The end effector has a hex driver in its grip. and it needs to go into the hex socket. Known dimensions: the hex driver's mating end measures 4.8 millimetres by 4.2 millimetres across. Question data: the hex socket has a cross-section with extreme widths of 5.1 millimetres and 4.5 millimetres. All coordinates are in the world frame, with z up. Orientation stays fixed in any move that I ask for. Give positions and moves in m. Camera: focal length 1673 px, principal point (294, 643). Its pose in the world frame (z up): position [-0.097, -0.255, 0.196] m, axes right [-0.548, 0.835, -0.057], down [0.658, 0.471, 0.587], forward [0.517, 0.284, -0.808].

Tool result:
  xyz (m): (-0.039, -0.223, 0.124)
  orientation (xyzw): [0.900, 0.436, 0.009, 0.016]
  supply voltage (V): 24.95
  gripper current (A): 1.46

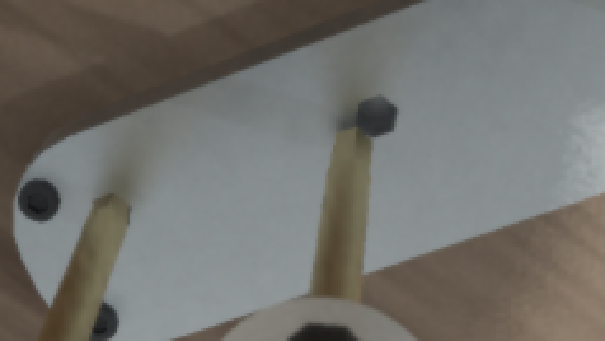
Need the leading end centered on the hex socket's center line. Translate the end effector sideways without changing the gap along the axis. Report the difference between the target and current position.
(-0.004, 0.001, 0.000)
